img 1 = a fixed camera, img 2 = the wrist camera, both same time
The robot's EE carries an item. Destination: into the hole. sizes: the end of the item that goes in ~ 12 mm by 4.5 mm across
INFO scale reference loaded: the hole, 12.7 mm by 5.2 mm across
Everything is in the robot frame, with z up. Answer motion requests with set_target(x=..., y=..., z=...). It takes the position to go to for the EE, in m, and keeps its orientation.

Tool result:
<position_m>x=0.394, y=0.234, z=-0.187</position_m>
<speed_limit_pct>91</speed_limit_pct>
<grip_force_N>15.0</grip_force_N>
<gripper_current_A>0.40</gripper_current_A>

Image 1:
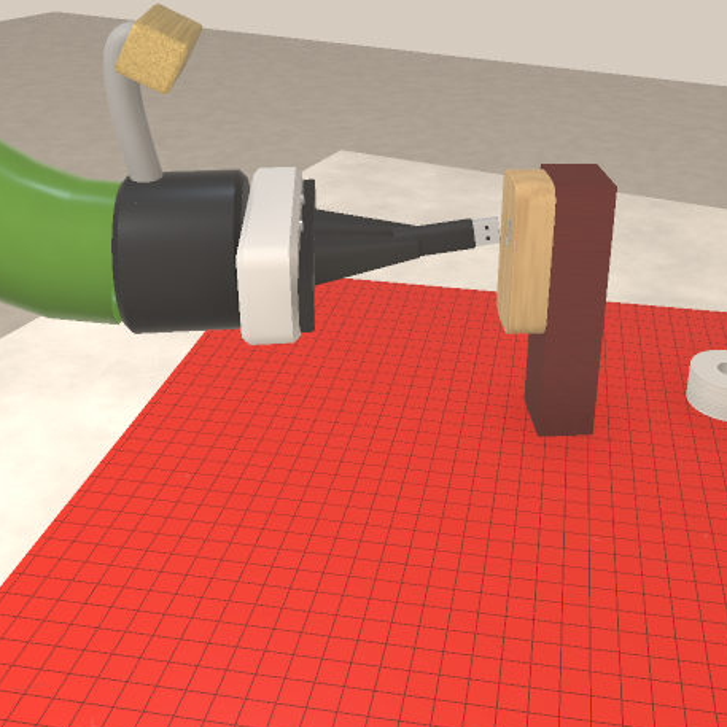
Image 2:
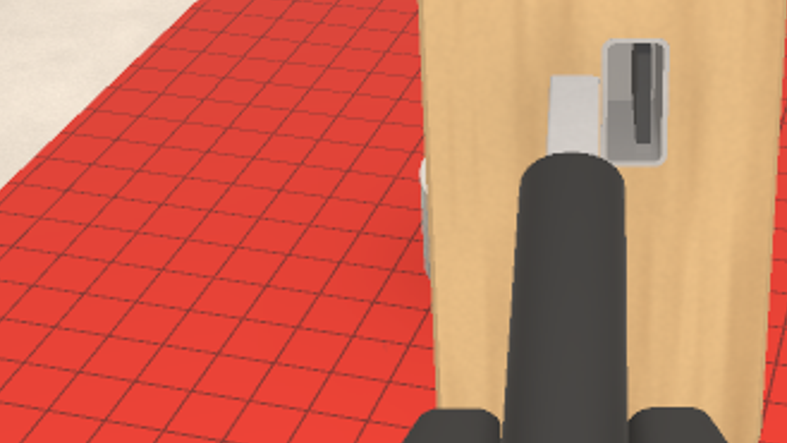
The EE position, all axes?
x=0.394, y=0.234, z=-0.187
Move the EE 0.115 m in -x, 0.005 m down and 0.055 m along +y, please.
set_target(x=0.279, y=0.289, z=-0.192)
